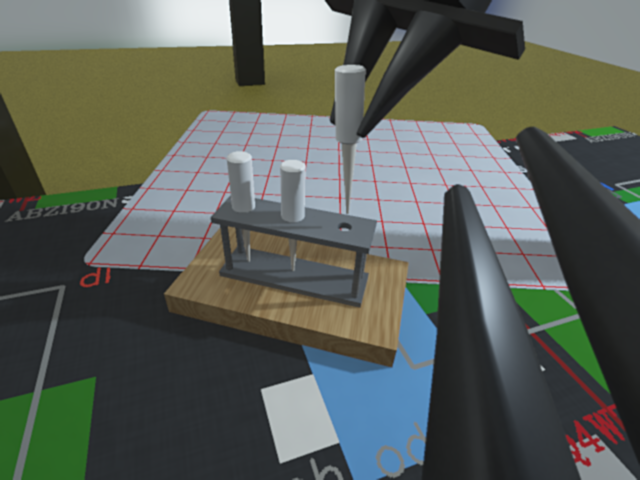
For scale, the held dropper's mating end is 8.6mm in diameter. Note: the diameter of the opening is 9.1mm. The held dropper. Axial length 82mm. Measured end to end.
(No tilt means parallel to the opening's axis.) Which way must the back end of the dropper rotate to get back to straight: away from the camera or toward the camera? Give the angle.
Toward the camera, 3.0°

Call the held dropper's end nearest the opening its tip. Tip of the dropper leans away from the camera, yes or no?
No

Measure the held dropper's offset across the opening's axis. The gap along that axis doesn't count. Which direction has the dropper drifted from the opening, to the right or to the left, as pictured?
It has drifted to the right.

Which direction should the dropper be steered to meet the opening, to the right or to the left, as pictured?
It should be steered to the left.

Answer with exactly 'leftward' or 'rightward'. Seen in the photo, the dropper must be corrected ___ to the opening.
leftward

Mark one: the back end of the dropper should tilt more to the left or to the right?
right

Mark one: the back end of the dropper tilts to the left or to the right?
left

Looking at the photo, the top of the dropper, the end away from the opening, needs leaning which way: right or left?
right
